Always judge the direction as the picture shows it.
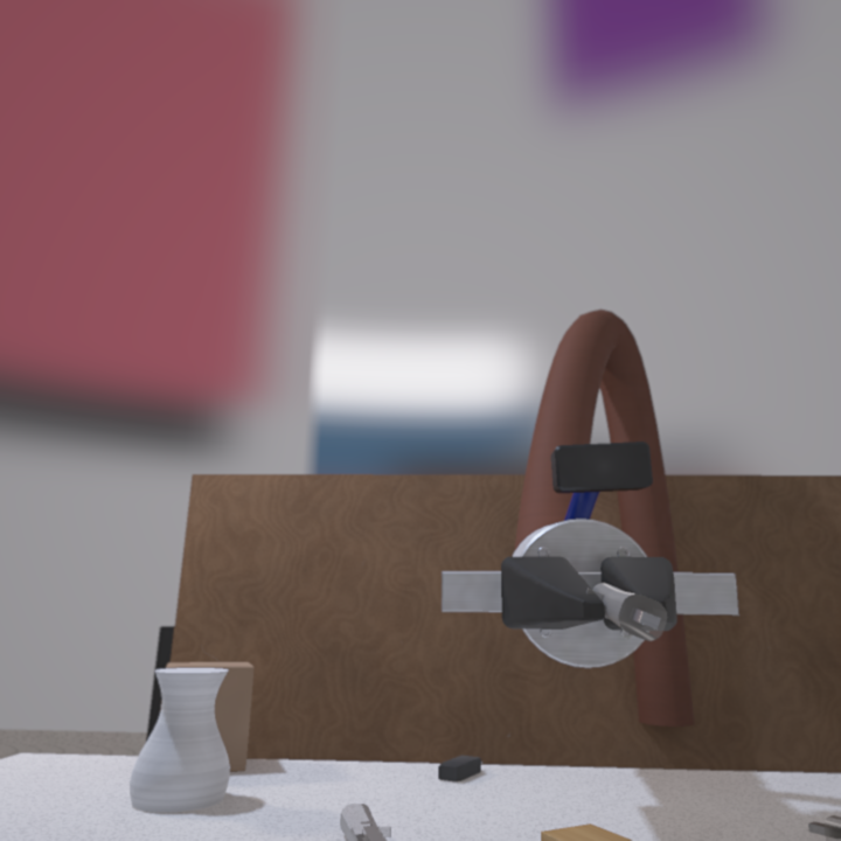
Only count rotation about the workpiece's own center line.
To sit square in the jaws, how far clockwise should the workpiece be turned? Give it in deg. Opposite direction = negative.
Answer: -22
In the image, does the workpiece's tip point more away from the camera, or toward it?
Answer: toward
